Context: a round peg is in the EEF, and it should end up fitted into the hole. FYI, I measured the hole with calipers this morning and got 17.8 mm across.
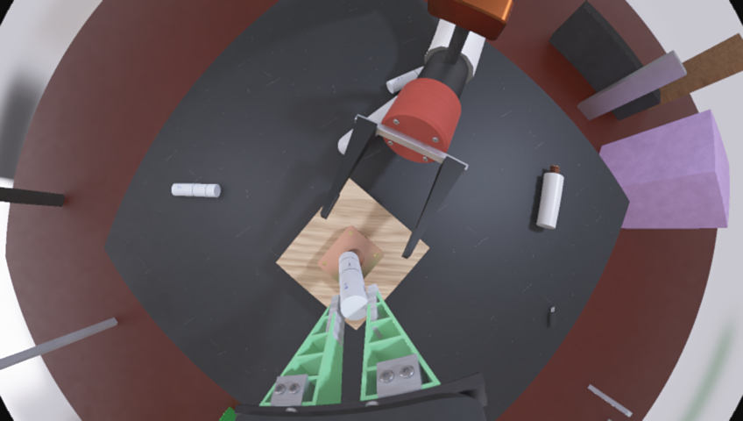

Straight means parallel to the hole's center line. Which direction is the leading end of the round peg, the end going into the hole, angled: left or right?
left

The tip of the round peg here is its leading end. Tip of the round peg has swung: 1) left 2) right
1

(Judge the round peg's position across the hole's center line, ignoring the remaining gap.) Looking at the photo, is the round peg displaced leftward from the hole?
Yes

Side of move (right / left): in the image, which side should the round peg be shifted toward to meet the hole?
Right

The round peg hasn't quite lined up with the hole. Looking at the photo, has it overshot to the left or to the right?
It has overshot to the left.

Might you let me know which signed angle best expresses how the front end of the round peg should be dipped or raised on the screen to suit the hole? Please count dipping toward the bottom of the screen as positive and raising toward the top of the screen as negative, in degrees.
+12°
